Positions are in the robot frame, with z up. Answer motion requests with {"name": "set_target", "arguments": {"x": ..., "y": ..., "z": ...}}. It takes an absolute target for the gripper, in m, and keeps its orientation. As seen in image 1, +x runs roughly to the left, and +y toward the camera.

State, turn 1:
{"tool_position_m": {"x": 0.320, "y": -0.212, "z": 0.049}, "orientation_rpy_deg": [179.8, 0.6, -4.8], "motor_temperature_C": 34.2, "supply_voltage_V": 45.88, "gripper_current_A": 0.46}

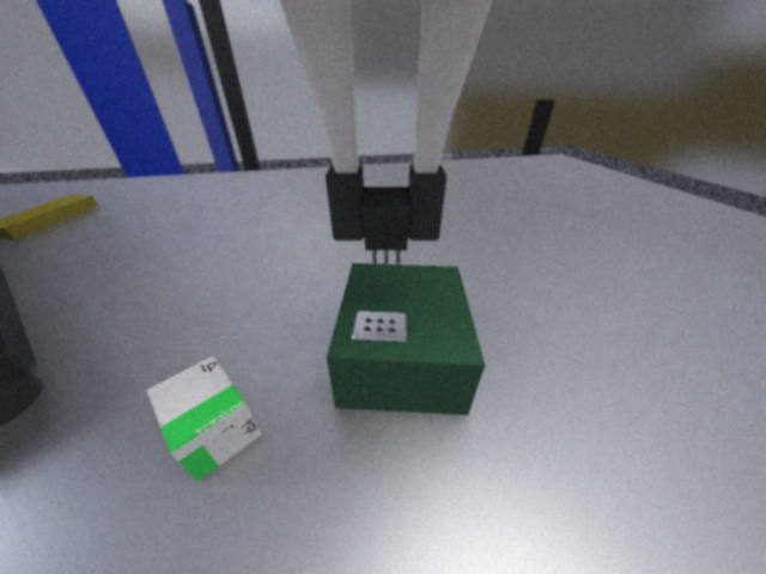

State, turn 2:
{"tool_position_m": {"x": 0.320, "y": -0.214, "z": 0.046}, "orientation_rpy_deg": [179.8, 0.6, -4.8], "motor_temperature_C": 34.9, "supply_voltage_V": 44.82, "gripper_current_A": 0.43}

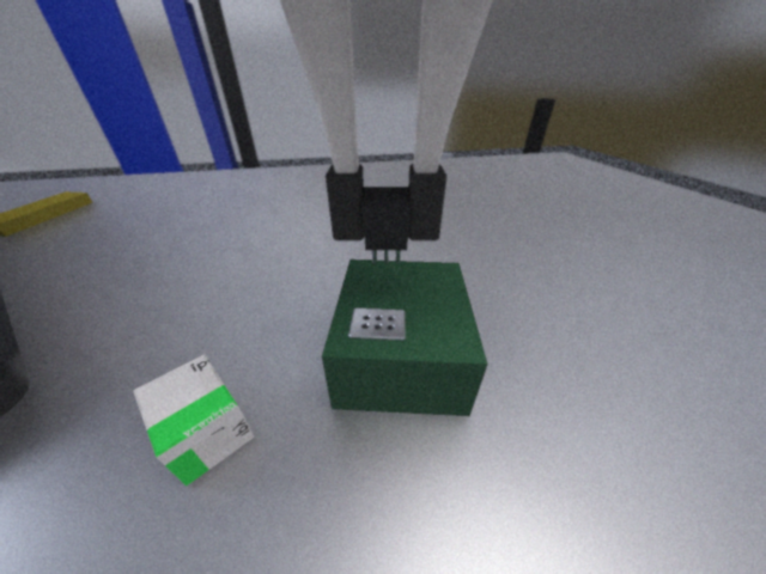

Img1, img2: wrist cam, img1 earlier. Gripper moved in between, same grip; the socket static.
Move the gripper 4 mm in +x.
{"name": "set_target", "arguments": {"x": 0.324, "y": -0.214, "z": 0.046}}
